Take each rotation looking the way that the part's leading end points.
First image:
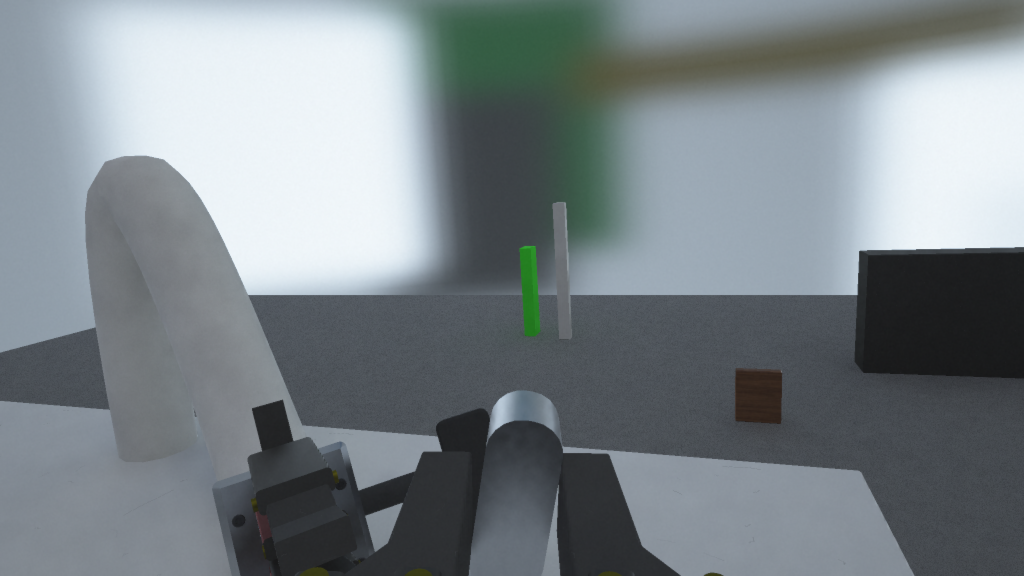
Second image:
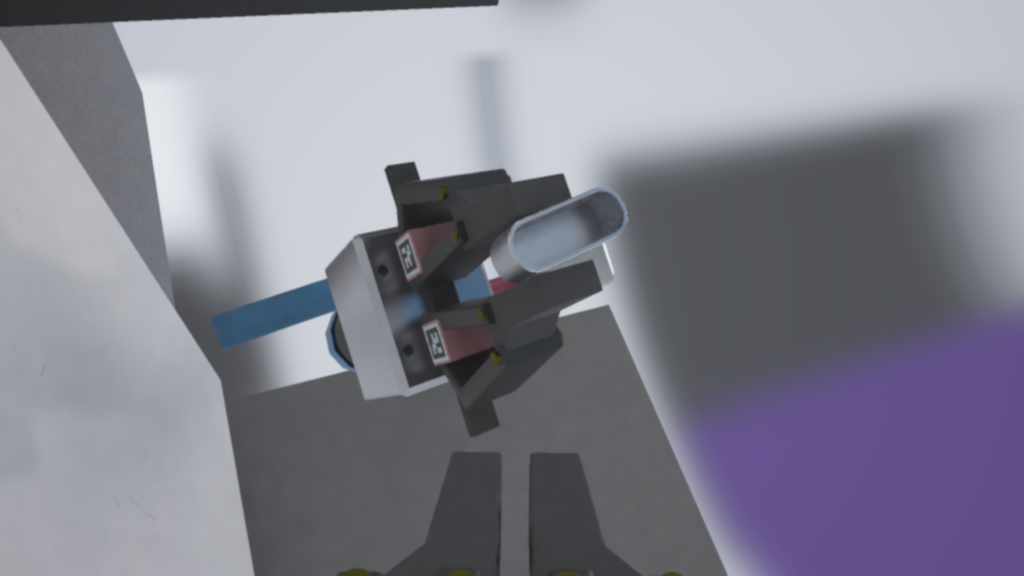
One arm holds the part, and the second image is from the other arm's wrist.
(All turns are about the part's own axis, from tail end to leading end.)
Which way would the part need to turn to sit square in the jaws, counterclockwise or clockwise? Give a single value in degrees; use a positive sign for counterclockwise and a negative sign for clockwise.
8

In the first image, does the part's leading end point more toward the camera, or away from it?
Away
